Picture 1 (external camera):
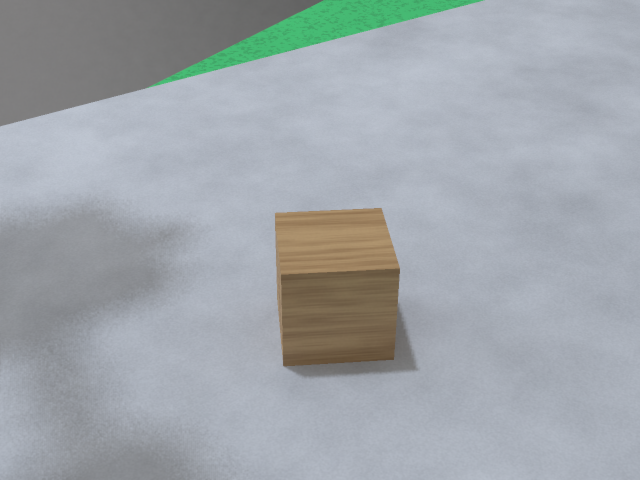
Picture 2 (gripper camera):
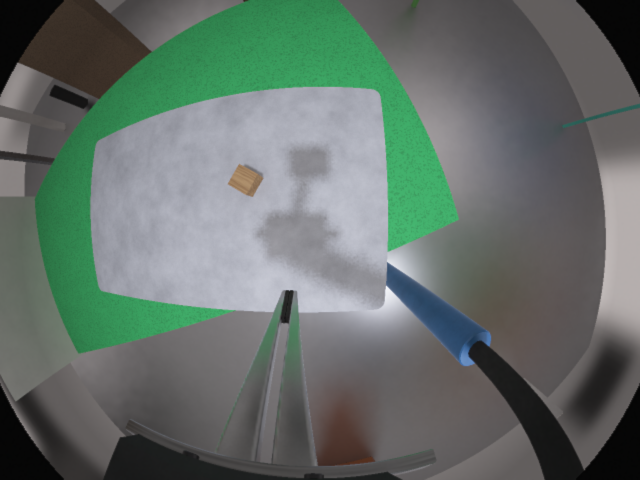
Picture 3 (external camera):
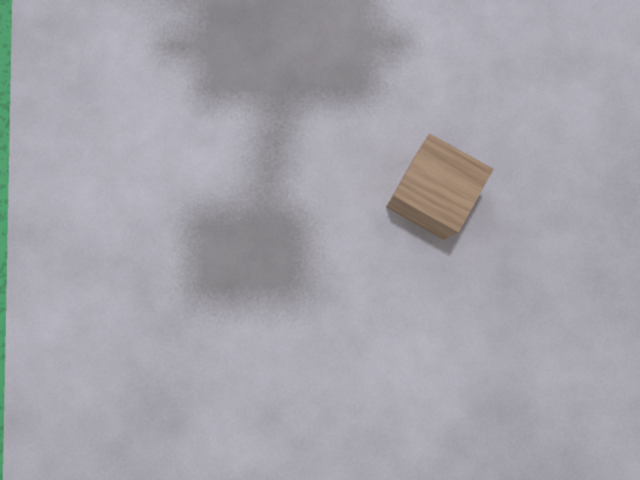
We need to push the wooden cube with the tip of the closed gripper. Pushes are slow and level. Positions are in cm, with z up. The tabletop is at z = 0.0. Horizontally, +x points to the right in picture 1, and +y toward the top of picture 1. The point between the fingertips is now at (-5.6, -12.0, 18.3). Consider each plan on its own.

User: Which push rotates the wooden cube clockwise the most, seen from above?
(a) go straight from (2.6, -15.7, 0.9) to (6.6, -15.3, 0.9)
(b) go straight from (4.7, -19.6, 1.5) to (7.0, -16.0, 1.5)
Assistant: (b)

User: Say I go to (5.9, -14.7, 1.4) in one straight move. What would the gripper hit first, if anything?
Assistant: The wooden cube

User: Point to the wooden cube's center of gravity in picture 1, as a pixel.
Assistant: (333, 285)

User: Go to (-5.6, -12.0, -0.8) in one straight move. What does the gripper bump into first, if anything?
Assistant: The table

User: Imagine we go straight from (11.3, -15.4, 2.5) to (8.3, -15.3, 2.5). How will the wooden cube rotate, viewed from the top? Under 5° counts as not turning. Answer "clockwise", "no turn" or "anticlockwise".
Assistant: no turn

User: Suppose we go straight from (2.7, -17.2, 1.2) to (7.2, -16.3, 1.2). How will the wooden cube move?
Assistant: It slides, and turns counterclockwise by about 20° (seen from above).

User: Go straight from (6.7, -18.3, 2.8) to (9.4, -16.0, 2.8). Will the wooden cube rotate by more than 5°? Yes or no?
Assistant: Yes

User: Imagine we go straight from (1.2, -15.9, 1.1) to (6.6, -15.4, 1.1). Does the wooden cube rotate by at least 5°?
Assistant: No

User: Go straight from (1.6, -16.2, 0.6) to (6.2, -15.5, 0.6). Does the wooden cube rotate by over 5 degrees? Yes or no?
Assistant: No

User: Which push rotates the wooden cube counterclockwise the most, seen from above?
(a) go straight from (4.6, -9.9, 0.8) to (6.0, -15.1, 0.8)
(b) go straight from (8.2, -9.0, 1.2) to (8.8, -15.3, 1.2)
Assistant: (a)
